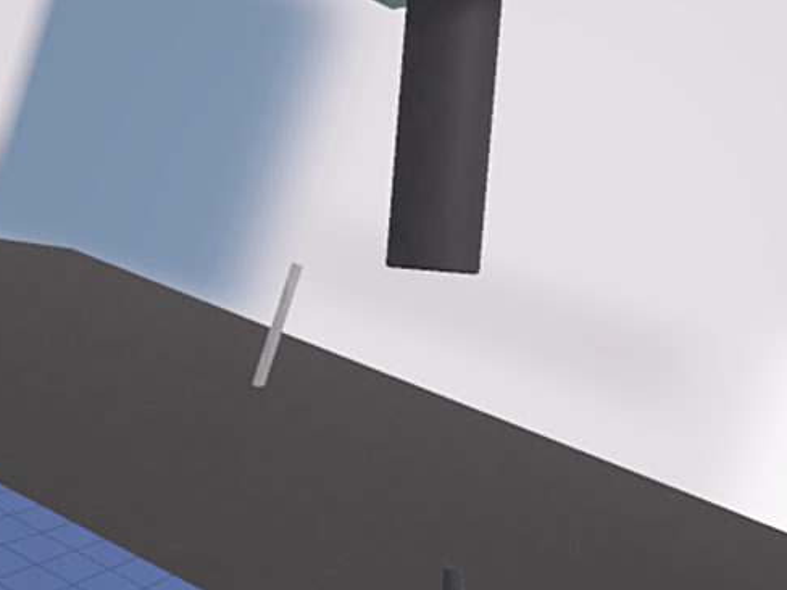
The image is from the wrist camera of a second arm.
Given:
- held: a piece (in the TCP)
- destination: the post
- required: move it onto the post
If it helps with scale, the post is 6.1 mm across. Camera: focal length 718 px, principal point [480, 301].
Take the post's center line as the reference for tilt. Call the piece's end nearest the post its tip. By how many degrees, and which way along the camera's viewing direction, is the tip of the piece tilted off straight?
2.7° toward the camera
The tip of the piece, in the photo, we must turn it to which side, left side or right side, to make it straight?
right
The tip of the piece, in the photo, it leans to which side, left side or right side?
left
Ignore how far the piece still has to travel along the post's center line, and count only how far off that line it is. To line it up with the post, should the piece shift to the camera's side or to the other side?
the camera's side
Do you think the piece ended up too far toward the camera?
No
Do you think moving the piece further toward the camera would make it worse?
No
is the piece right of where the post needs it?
no
